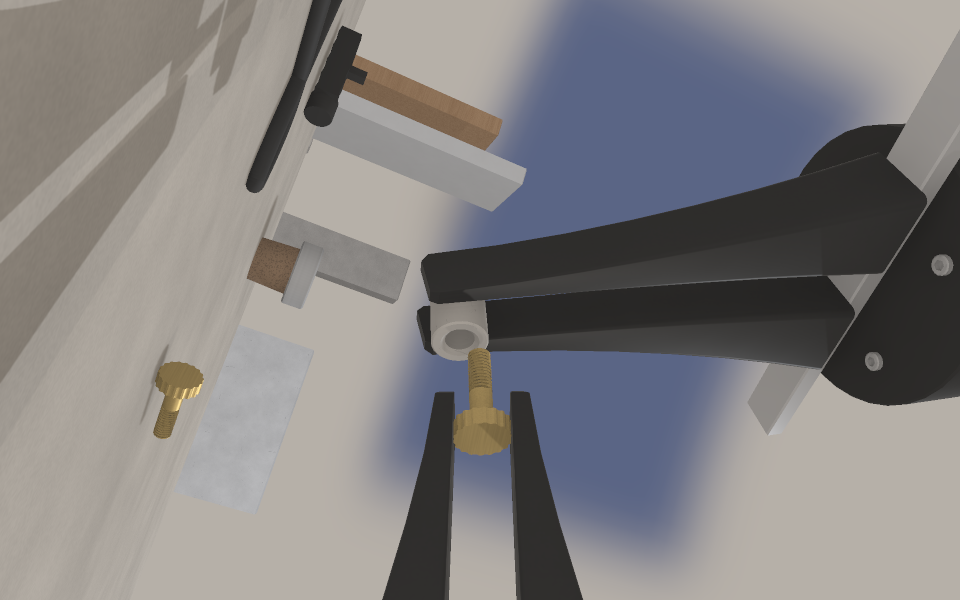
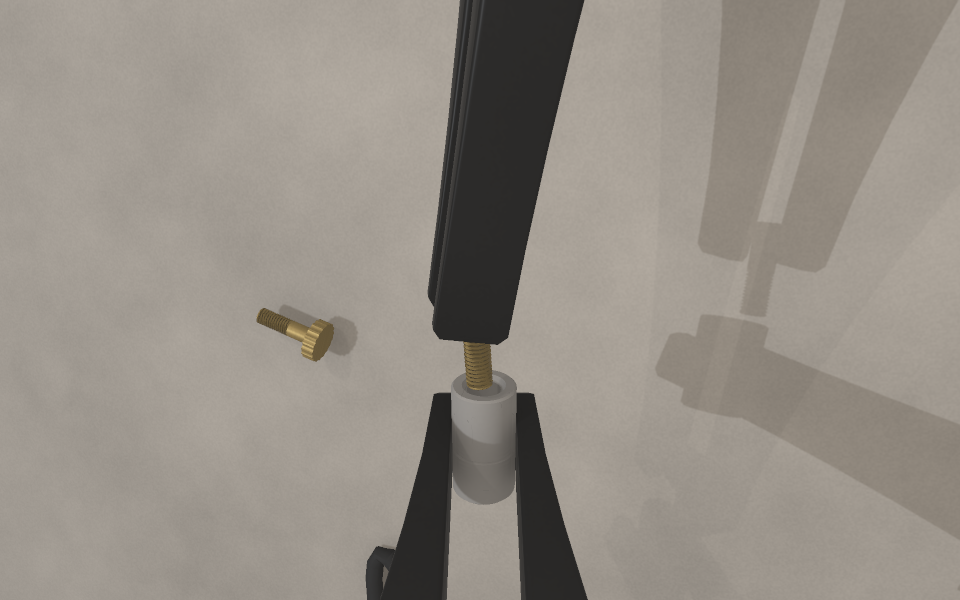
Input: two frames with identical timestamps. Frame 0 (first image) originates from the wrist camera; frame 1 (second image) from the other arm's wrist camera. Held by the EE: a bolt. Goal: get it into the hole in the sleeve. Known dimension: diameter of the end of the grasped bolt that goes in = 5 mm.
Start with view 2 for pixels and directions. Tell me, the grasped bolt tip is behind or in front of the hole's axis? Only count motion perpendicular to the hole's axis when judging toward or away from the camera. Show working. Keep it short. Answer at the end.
View 2: tip at (479, 384), hole at (483, 384)
View 1: tip at (479, 354), hole at (459, 342)
Let g be the gap along the axis, d the offset away from view 2's camera, and s the offset to the right in view 2
s ≈ -0.8 mm
In view 2 it looks 0.1 mm out along the axis: 0.86 g + 0.51 d = 0.1
In view 1 it looks 4.0 mm across the axis (right is positive): -0.99 d + 0.13 s = 4.0
Solving: g = 2.6 mm, d = -4.1 mm
Answer: in front

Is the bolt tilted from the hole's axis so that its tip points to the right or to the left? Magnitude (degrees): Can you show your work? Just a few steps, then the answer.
Tip at (479, 384)
10 mm back along its center line: (476, 335)
If it were straight, that would be at (479, 335)
The difference has a component of 3.3 px to the left
At about 5.58 px/mm, that's 3.3 / 5.58 = 0.6 mm
Its back end leans asin(0.6 / 10) = 3° that way, so its tip points to the right
Answer: 3 degrees right

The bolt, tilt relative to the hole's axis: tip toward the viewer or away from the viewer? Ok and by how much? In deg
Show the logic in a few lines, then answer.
If it were straight, the bolt would be seen about 59° from end-on
It's seen about 61° from end-on
Its back end leans 61 - 59 = 2° away from the viewer, so its tip points toward the viewer
Answer: 2 degrees toward
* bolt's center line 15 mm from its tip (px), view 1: (481, 412)
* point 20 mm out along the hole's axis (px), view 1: (464, 417)
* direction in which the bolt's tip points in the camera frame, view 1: [-0.04, -0.73, 0.68]
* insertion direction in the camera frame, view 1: [-0.06, -0.69, 0.72]
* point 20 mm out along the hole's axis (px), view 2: (483, 288)
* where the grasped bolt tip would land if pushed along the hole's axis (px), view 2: (479, 396)
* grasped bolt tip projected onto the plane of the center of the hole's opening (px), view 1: (478, 345)
